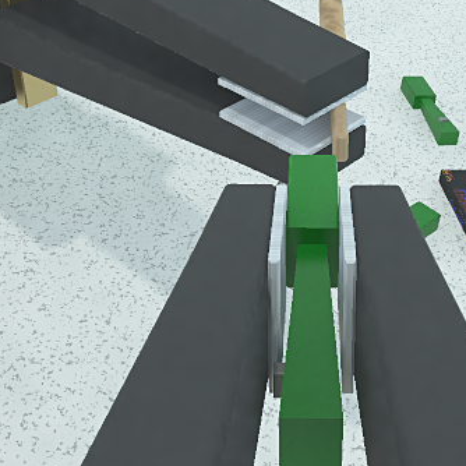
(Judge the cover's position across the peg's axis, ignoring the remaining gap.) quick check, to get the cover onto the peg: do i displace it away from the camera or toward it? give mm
away from the camera, 5.5 mm
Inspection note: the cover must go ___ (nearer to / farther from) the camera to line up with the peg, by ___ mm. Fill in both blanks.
Farther from, 5.5 mm
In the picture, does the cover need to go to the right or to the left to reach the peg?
It needs to go to the right.
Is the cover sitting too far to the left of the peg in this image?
Yes
